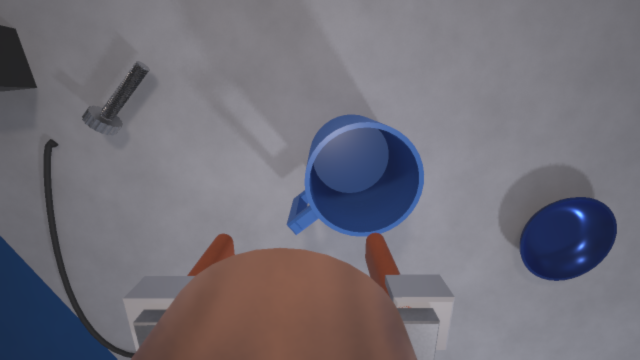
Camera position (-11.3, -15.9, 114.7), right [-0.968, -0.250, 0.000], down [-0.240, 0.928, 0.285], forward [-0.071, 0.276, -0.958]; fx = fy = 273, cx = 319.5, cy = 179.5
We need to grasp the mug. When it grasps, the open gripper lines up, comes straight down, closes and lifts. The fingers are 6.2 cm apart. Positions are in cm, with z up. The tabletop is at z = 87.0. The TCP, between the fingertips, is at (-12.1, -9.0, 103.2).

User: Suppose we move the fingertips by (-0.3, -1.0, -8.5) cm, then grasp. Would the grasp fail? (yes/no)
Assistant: no

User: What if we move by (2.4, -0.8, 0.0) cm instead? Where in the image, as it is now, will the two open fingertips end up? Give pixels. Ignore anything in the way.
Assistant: (187, 222) and (321, 221)

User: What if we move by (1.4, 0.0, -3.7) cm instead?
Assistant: (229, 212) and (332, 211)

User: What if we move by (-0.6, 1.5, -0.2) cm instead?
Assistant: (242, 276) and (367, 275)

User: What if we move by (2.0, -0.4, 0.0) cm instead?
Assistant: (193, 231) and (326, 230)
